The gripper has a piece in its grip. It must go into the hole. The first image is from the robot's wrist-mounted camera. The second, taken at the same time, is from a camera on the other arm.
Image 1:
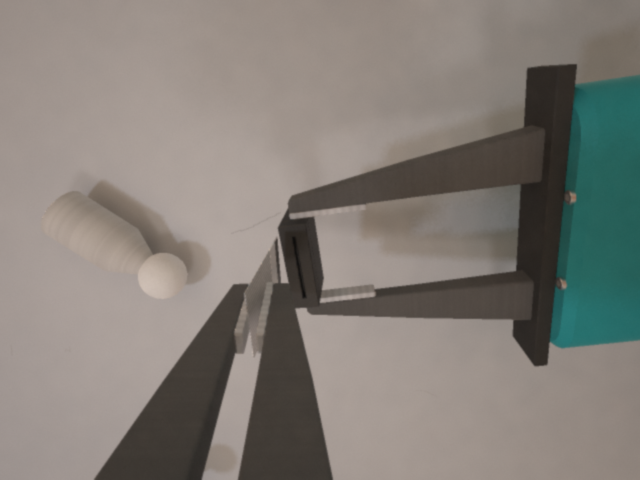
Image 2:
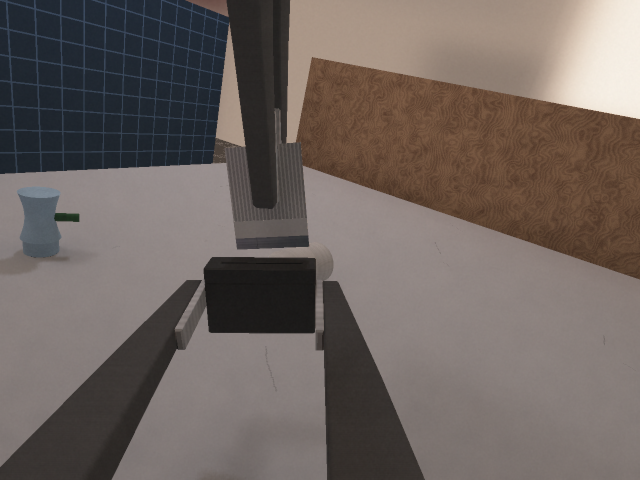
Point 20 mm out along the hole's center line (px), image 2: [259, 204]
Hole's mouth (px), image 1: [299, 268]

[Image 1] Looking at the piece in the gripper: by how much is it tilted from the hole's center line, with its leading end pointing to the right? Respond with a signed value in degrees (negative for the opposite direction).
3

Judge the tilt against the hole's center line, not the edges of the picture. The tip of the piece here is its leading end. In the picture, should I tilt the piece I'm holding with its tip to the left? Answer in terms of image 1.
Yes
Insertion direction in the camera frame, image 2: [-0.01, 0.95, 0.32]

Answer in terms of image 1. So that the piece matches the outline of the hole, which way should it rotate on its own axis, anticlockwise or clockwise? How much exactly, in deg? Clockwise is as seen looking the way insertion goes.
Anticlockwise, 8°

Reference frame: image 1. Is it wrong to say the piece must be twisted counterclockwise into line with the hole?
No

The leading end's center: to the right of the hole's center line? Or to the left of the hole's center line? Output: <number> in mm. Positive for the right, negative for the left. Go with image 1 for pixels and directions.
-7.5
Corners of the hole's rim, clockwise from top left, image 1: [291, 237], [295, 237], [306, 297], [303, 298]

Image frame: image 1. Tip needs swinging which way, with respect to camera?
Away from the camera.

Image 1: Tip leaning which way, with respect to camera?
Toward the camera.
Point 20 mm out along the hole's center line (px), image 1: [291, 295]
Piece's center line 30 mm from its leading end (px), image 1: [254, 317]

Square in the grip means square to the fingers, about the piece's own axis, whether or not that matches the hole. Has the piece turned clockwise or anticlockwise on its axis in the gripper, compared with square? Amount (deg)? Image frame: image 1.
Anticlockwise, 1°
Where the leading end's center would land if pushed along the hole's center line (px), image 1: [280, 263]
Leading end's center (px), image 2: [272, 248]
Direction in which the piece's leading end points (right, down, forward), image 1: [0.17, -0.48, 0.86]
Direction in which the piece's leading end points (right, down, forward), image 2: [0.07, 0.97, 0.22]
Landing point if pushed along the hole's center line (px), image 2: [272, 255]
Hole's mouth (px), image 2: [261, 262]
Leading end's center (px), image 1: [279, 266]
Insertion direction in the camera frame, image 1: [0.09, -0.39, 0.92]
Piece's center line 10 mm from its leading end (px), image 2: [269, 219]

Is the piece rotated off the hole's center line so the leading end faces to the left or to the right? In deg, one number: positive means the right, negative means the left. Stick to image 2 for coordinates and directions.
4

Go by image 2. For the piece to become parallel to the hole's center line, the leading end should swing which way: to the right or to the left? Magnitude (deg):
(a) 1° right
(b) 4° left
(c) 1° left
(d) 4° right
b
